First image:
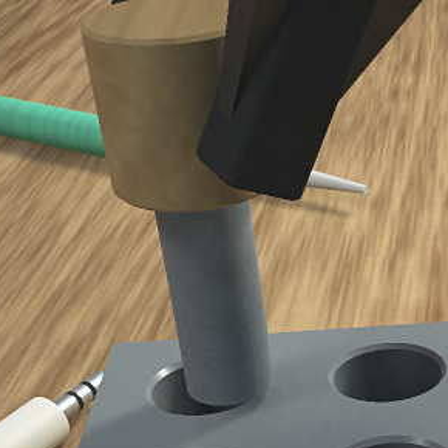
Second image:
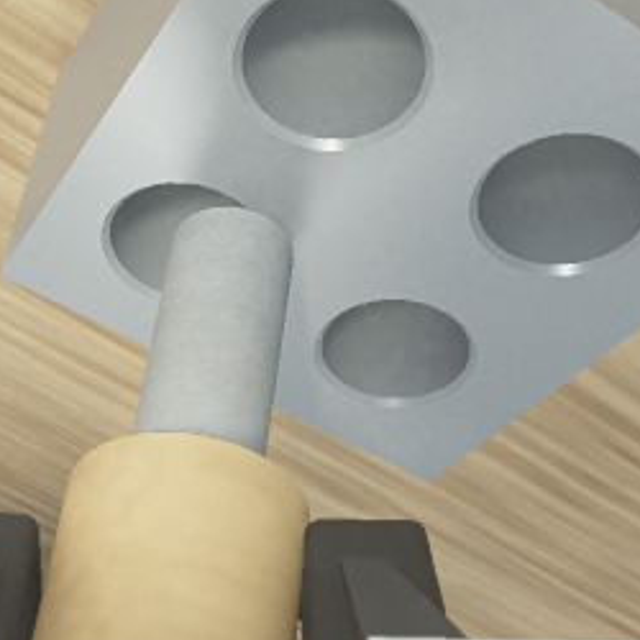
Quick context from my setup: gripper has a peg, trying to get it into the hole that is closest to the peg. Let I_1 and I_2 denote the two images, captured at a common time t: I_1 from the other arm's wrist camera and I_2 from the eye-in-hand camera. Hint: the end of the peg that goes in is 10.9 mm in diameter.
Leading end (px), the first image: (231, 383)
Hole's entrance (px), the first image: (206, 383)
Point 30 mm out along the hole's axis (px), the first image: (168, 164)
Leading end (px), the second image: (232, 253)
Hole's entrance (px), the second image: (185, 248)
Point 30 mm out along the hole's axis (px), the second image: (131, 519)
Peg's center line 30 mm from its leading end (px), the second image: (183, 531)
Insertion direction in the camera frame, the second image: [0.15, -0.85, 0.51]
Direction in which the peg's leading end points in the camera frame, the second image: [0.15, -0.85, 0.51]
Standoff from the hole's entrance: 1.6 mm
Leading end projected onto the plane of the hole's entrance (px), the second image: (234, 240)
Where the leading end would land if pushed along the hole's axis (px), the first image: (232, 393)
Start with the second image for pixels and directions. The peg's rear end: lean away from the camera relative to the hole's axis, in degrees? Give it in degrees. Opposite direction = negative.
0.0
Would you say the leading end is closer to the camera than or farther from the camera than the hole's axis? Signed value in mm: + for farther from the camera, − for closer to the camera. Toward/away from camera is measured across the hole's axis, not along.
-2.1
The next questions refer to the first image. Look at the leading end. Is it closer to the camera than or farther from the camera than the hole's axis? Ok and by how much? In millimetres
Closer, 3.7 mm
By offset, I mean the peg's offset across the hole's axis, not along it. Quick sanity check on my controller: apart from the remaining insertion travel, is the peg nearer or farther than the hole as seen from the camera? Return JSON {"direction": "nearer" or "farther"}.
{"direction": "nearer"}
